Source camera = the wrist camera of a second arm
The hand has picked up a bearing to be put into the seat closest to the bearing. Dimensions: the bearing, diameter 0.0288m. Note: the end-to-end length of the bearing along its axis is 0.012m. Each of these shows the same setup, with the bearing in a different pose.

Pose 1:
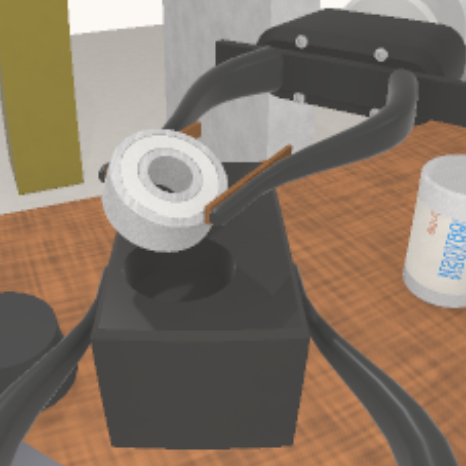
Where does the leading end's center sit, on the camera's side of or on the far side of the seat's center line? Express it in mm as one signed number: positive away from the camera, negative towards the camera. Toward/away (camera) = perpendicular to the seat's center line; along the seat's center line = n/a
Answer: 4.4
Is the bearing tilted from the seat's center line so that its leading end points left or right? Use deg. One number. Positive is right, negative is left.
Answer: -16

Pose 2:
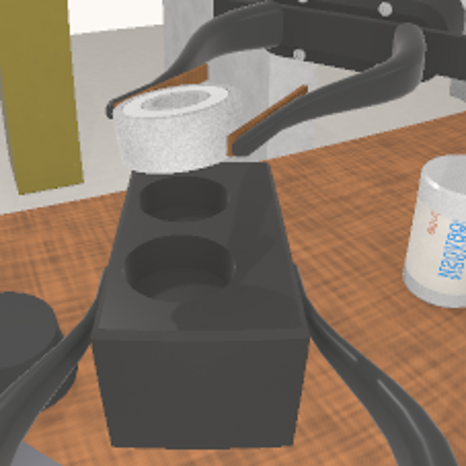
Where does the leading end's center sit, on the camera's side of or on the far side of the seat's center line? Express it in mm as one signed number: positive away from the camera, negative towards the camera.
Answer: -0.3
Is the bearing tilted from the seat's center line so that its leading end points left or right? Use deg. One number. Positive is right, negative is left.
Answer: 8

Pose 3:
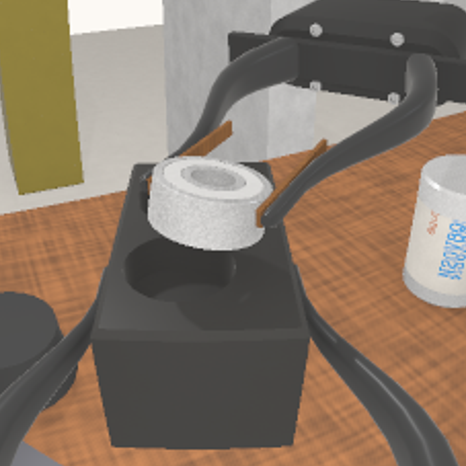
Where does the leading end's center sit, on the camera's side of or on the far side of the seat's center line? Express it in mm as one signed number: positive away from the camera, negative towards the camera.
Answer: -0.4
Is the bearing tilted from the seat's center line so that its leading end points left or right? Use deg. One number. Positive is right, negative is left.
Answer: -9

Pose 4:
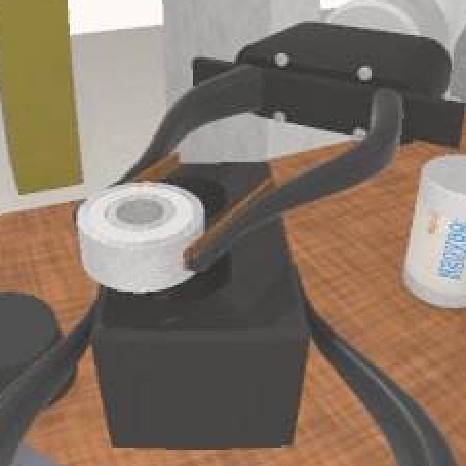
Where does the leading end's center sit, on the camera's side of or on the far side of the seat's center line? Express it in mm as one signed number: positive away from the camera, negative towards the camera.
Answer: -8.8
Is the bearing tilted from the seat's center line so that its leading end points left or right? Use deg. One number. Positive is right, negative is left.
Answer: 0

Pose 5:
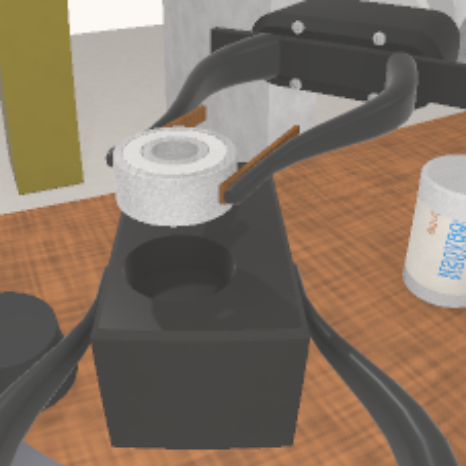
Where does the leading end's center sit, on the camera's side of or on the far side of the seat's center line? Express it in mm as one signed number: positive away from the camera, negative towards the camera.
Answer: 0.0
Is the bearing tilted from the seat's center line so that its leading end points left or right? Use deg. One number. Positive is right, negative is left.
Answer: 0

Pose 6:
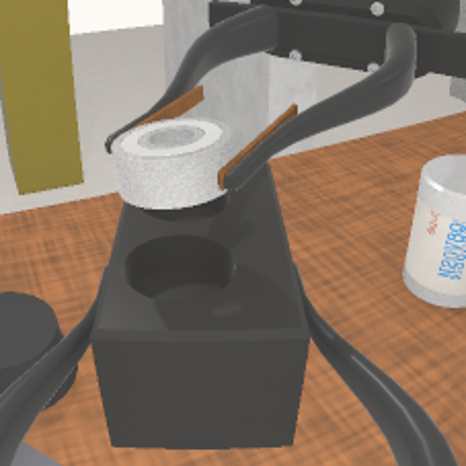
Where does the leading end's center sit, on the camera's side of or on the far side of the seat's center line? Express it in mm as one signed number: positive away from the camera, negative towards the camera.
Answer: 2.5
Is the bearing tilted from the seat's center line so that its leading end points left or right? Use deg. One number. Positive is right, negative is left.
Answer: 6

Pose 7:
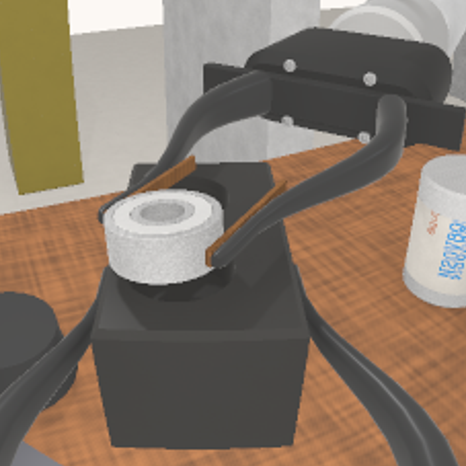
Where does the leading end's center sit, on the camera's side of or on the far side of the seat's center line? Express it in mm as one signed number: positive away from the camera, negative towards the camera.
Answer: -2.6
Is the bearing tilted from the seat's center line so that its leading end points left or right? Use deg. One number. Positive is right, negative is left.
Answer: 3

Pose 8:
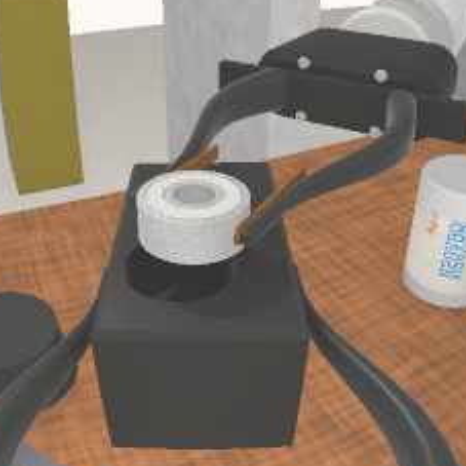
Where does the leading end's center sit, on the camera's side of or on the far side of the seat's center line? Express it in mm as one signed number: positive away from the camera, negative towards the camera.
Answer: 5.8
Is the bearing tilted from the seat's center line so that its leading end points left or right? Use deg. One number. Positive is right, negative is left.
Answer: -1
